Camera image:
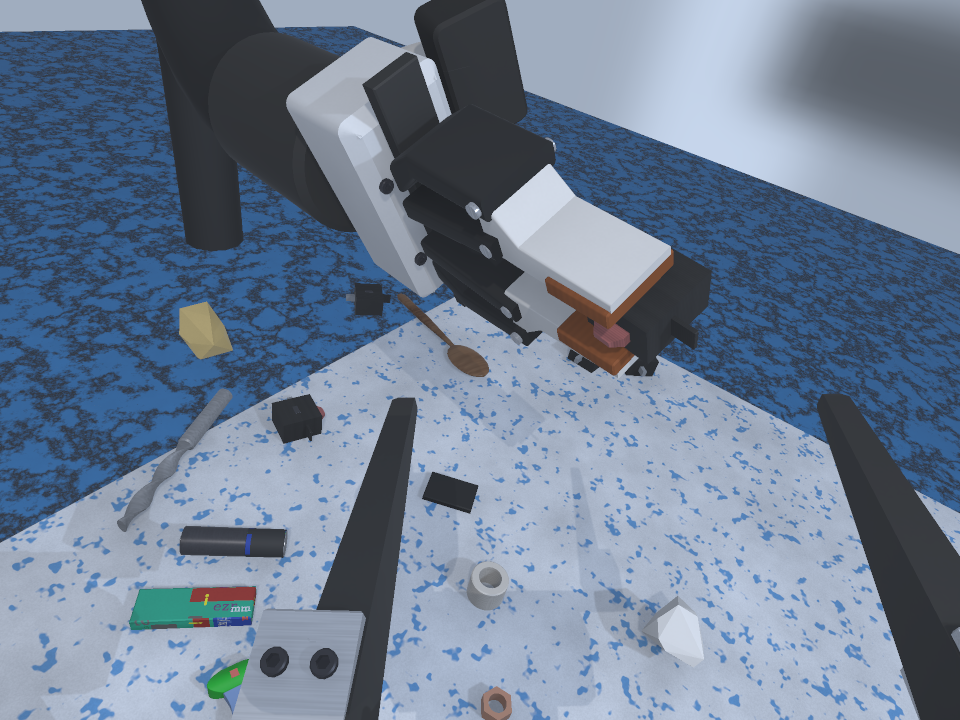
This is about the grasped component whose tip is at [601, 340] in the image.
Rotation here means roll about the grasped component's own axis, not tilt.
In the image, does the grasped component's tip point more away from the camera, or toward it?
toward
